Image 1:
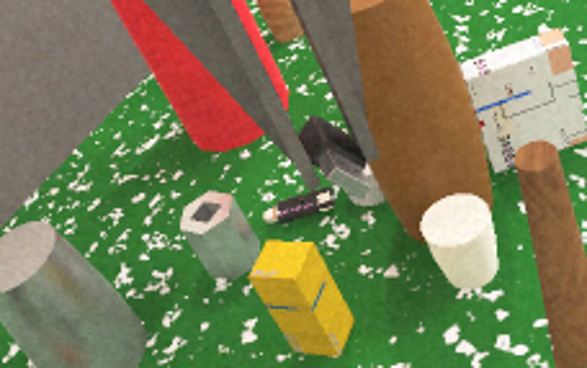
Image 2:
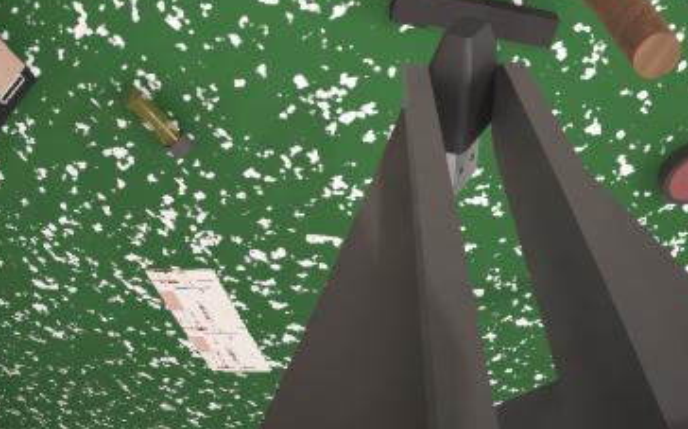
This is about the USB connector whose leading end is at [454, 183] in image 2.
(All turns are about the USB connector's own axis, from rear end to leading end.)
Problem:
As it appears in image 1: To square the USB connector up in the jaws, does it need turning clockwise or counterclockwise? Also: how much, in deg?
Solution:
Clockwise, 32 deg

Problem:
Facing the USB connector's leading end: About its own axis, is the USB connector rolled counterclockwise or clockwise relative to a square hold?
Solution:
Counterclockwise

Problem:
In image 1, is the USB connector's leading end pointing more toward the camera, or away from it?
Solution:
Toward
